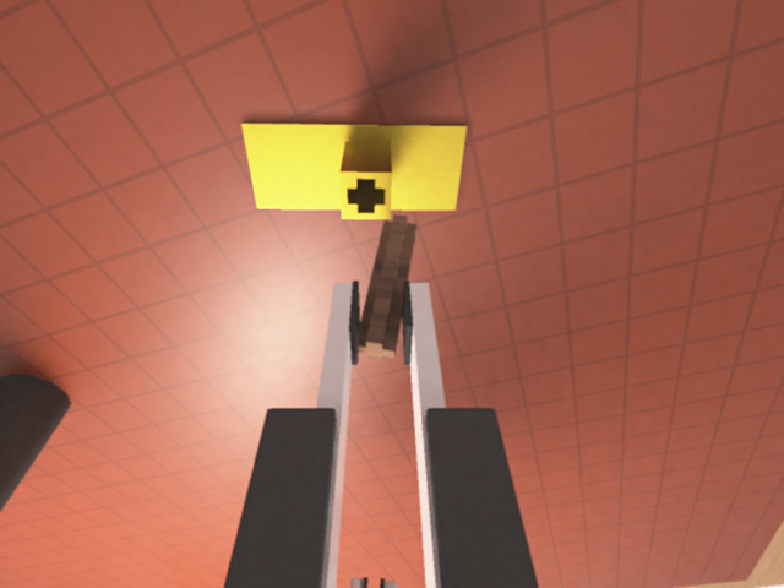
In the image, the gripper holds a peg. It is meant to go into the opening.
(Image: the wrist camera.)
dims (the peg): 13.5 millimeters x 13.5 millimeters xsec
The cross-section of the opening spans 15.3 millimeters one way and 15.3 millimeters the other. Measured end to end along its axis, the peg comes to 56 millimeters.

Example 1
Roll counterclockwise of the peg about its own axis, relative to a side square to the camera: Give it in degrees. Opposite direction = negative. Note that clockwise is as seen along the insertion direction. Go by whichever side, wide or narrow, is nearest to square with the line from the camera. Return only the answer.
7

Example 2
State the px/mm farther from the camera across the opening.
2.3

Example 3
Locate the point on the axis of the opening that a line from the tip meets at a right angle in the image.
x=365, y=202

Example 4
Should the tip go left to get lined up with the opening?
yes

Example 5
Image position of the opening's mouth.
x=366, y=196

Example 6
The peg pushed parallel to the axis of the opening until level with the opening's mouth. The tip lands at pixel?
x=400, y=220

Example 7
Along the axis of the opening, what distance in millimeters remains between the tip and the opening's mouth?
5 mm

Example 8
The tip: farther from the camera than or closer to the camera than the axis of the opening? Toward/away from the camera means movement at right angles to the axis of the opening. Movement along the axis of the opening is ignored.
farther

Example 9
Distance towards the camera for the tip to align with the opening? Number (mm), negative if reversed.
11

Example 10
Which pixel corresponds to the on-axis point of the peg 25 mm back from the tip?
x=390, y=276

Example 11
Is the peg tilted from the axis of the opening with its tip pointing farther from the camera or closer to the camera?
closer

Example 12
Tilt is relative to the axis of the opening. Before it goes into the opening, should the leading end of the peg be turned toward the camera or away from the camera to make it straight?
away

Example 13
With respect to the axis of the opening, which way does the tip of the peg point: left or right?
right

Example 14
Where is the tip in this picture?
x=400, y=226

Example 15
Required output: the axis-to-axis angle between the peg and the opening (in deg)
21
